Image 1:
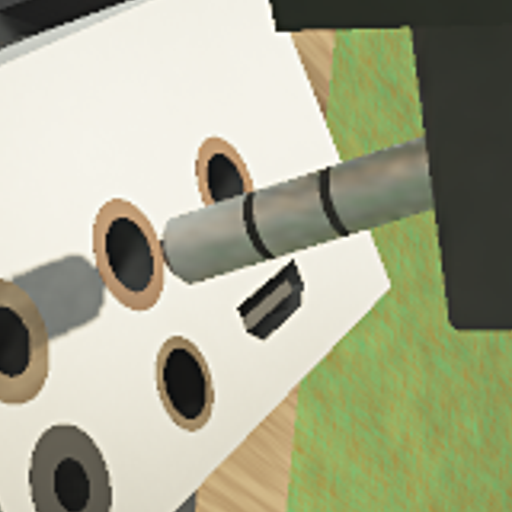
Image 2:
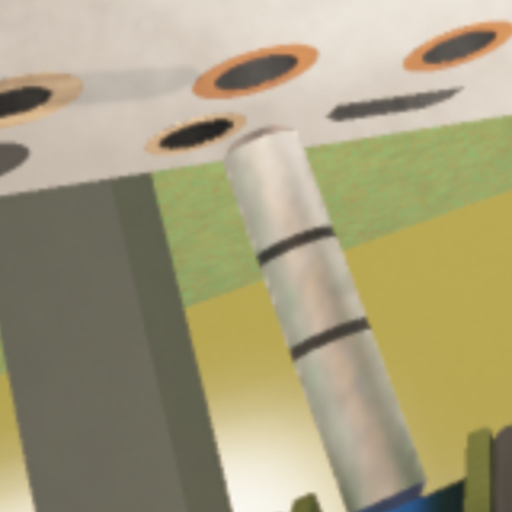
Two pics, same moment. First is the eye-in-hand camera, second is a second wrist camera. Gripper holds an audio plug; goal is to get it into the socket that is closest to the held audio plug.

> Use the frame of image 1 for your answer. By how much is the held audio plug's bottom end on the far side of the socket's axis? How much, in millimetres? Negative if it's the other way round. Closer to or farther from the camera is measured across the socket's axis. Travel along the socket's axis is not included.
-0.9
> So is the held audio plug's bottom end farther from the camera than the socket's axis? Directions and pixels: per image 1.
No
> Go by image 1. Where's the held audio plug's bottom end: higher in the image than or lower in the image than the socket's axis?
Lower
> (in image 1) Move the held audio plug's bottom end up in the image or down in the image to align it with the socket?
Up
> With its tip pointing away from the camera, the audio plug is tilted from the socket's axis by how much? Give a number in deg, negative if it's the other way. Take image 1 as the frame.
-5
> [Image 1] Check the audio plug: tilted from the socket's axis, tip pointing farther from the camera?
No
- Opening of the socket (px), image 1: [129, 254]
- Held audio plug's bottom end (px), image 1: [173, 253]
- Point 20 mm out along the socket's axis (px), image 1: [314, 197]
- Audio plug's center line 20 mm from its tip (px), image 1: [371, 190]
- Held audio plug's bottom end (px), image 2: [256, 136]
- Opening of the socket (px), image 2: [256, 72]
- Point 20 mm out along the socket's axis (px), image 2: [323, 311]
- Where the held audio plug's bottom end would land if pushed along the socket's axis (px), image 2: [240, 77]
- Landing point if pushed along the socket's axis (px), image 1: [127, 267]
